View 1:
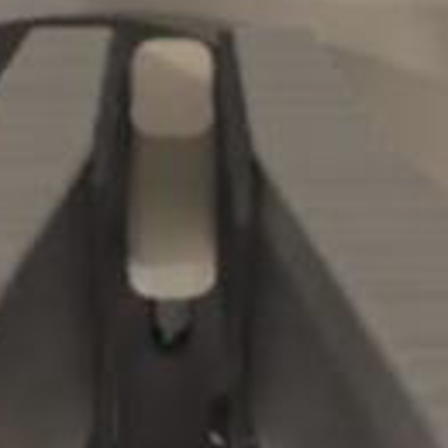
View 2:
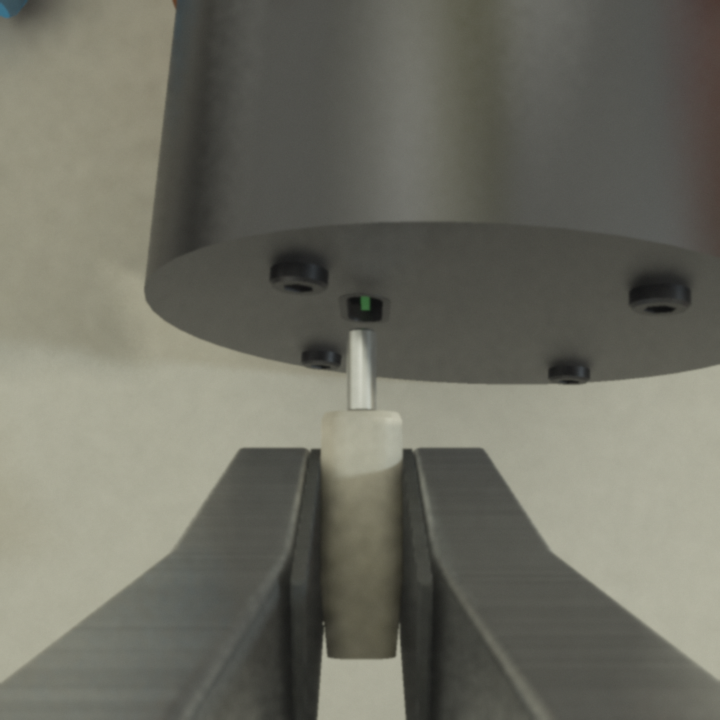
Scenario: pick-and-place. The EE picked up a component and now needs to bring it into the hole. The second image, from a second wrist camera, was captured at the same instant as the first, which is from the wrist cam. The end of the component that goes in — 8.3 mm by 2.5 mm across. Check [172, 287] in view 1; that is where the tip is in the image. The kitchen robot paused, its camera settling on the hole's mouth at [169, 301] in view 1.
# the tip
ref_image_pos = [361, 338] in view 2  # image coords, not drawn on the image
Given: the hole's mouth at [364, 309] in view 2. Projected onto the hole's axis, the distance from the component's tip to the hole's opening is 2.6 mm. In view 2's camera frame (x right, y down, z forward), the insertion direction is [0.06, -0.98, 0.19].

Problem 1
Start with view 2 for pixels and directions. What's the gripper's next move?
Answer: Tilt the component's rear end 3.6 degrees left, pivoting on its tip. Then guide it straight in.
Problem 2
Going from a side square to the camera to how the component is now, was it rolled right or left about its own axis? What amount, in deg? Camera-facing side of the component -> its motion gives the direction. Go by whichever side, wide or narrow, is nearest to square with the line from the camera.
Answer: 0.0 degrees
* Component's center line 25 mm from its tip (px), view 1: [172, 96]
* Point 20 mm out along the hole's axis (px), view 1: [185, 161]
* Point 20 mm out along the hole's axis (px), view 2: [349, 542]
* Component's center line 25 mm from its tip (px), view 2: [361, 638]
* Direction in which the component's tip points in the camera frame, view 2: [0.00, -0.98, 0.19]
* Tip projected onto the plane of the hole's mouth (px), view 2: [363, 308]
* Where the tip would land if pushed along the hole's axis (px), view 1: [170, 303]
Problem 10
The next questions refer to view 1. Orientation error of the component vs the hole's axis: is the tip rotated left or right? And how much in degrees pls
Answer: Right, 3.6 degrees
